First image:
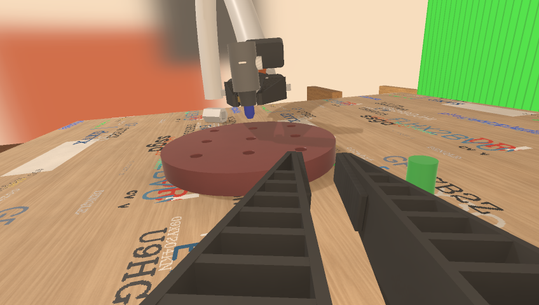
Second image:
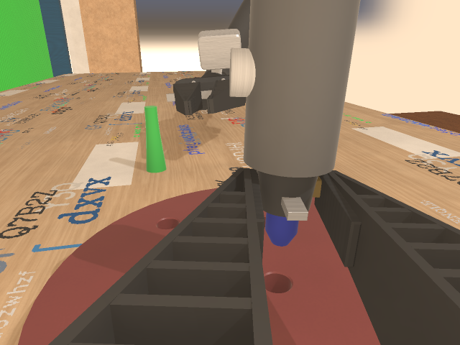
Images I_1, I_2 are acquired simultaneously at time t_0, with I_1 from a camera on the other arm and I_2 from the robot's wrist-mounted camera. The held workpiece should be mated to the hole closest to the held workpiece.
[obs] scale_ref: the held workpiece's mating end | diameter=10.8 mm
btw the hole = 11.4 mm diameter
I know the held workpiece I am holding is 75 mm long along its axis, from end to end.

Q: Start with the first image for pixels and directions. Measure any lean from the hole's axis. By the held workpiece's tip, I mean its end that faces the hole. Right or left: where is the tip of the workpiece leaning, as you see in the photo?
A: right

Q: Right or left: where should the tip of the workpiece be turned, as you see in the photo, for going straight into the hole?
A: left

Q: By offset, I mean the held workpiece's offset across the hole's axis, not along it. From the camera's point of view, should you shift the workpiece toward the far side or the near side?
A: The near side

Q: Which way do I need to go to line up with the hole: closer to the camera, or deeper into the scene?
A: Closer to the camera.

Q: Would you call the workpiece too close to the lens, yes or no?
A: No

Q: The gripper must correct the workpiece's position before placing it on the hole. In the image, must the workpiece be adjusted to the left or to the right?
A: To the left
